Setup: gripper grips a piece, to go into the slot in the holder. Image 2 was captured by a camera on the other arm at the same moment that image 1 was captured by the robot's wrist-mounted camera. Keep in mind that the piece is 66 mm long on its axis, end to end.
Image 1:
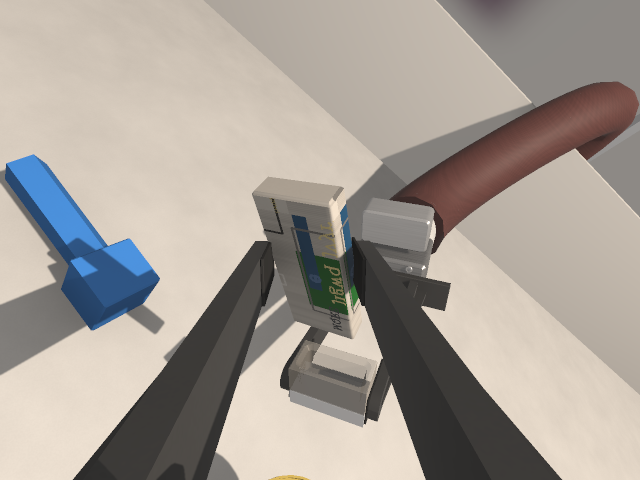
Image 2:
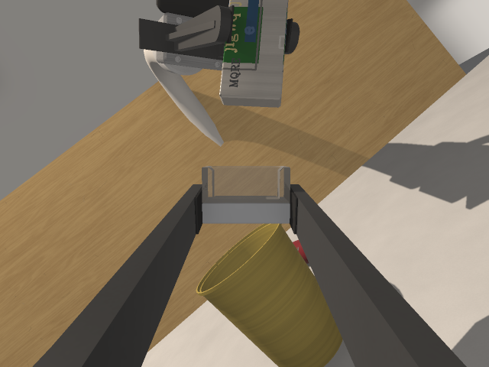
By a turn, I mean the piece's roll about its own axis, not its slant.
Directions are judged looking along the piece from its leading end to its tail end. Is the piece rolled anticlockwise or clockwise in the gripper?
Anticlockwise
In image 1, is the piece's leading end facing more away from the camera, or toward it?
Away
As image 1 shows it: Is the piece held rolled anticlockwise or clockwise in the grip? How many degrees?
27.3° clockwise
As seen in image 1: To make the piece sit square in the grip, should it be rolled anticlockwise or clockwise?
Anticlockwise
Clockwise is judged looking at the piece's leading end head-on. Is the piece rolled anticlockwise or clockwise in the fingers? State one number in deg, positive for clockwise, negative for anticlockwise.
-27.3
